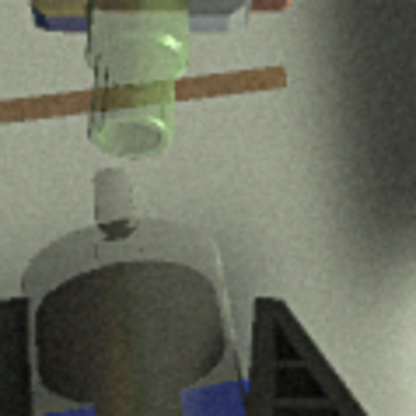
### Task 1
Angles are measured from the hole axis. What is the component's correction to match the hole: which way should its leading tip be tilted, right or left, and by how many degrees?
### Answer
Right, 10 degrees

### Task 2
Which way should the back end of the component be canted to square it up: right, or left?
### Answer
It should be canted left.

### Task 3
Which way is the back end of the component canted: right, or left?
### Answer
It's canted right.

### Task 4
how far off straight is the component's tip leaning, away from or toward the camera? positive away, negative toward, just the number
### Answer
+6°

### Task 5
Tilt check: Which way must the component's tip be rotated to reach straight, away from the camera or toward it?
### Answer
The tip must be rotated 6° toward the camera.

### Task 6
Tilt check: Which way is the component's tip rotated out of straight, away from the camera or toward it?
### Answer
The tip is rotated 6° away from the camera.

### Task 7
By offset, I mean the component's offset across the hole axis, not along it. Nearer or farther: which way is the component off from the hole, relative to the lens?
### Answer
Nearer

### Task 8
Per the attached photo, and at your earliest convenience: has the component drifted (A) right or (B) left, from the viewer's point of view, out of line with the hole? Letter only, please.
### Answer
B
